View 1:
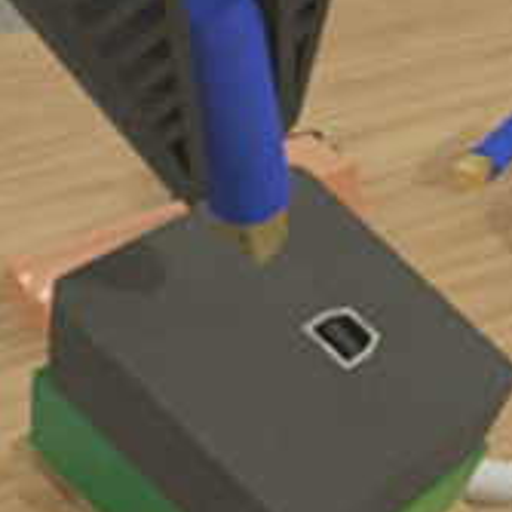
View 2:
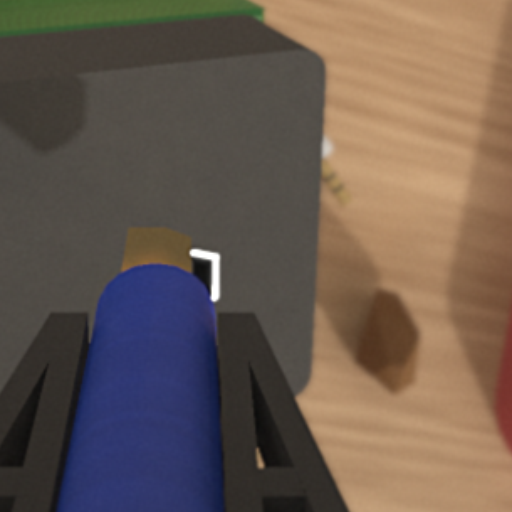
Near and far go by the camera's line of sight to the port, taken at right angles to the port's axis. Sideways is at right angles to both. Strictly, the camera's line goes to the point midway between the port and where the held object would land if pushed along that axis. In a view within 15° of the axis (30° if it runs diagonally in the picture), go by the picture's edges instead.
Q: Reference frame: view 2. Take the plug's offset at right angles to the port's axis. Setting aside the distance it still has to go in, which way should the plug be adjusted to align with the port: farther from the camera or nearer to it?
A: Farther

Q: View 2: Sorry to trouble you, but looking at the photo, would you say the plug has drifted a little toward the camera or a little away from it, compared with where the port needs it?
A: toward

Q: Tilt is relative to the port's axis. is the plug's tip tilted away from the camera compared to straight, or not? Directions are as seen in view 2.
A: yes

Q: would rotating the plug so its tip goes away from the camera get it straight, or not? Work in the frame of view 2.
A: no

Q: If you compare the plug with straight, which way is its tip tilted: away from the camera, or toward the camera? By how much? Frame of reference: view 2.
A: Away from the camera, 13 degrees

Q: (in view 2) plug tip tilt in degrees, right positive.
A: 17

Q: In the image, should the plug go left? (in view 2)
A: No

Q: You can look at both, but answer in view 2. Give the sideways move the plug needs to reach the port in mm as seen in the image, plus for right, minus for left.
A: +1.1 mm

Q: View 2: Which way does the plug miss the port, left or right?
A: left
